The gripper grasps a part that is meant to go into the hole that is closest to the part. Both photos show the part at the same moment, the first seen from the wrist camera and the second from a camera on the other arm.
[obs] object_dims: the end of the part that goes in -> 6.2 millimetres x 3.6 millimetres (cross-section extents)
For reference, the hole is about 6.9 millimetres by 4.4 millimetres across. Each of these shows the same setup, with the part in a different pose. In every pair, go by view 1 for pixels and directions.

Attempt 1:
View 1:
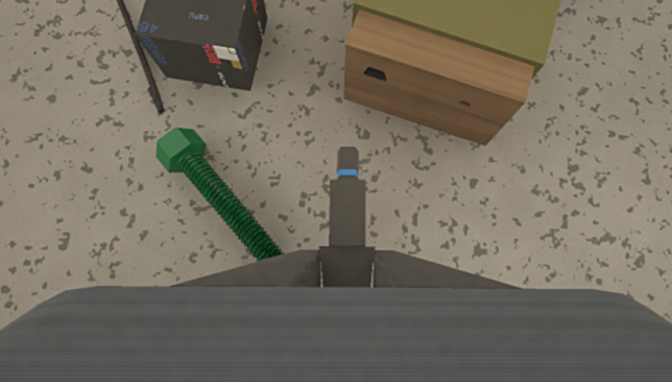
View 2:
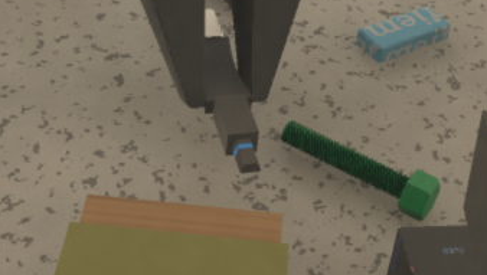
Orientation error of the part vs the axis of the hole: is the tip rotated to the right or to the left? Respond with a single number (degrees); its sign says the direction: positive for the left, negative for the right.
+18.4

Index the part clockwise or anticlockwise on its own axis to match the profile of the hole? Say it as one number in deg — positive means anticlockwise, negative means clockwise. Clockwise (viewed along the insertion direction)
-1.5

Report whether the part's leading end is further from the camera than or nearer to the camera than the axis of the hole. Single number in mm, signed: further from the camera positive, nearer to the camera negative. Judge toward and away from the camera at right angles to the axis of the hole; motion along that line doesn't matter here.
0.0

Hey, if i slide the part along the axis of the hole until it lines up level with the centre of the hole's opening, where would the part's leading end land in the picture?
[375, 73]

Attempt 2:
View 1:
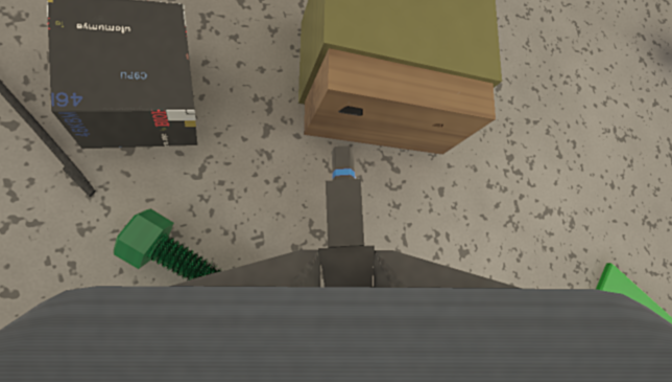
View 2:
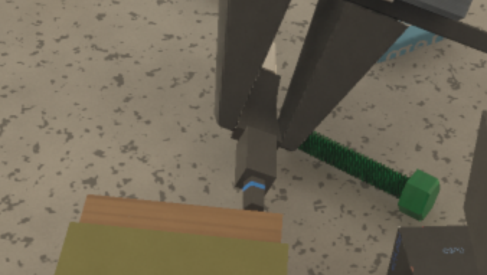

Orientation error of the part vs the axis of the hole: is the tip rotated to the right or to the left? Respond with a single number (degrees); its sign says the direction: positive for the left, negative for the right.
+3.2

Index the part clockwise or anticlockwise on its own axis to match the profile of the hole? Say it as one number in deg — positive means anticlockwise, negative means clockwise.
-20.6

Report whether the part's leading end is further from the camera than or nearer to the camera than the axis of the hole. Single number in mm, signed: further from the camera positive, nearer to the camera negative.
+1.0

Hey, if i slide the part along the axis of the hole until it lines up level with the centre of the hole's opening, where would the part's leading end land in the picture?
[342, 112]

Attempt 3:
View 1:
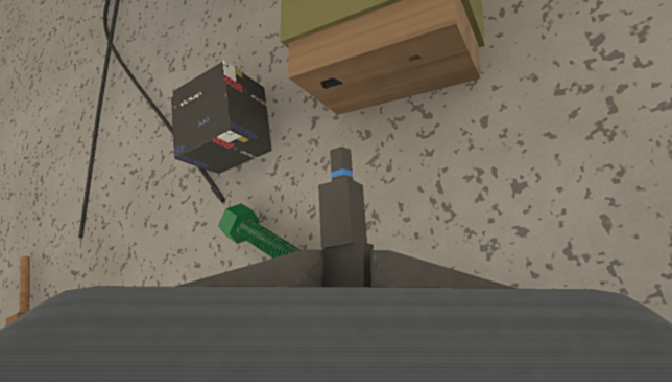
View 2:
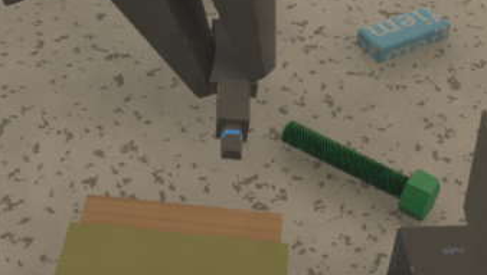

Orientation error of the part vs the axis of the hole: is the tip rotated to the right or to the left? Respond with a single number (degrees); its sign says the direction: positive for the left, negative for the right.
+3.0

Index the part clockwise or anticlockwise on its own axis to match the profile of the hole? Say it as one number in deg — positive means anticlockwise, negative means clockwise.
-2.5

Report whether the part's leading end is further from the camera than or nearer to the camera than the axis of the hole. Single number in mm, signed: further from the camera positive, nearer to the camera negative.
-6.9

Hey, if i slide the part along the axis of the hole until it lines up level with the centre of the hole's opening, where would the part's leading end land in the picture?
[338, 71]

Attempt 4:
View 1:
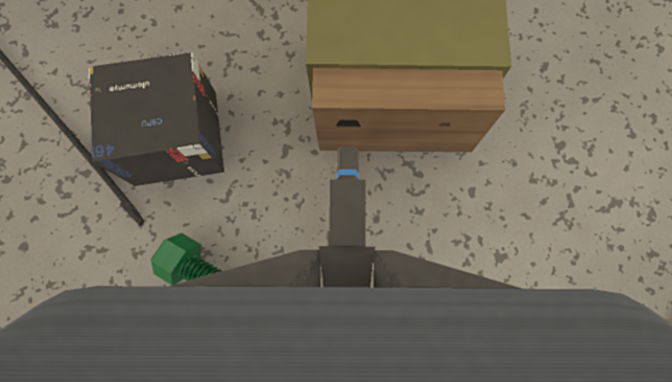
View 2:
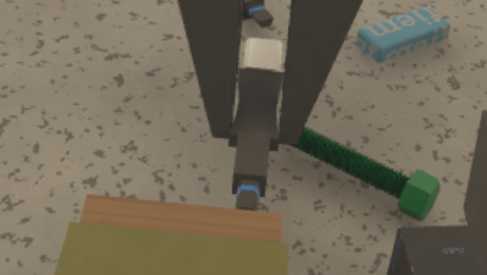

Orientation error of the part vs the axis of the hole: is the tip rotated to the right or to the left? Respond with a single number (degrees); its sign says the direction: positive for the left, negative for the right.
0.0

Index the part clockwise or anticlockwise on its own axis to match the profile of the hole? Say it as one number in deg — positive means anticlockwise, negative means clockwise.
0.0

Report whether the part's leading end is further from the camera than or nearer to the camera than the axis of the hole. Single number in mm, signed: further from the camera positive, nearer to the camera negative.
0.0

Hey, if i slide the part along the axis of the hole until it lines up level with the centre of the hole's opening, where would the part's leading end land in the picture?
[348, 123]

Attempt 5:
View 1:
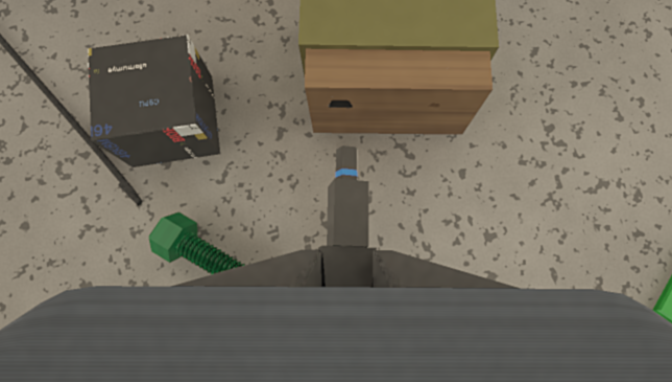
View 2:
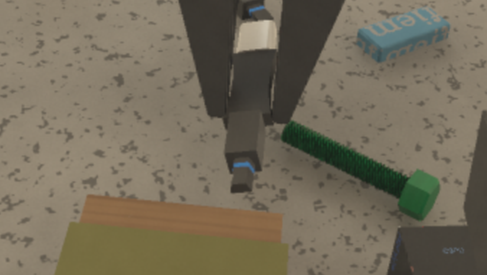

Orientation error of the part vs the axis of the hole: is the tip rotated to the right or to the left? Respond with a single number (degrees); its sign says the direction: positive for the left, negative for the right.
0.0

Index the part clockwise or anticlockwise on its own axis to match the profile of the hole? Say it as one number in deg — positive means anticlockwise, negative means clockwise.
+14.9

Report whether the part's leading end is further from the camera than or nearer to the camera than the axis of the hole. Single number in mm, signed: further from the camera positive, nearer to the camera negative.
-2.0

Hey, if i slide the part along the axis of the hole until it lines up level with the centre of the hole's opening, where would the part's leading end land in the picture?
[348, 100]
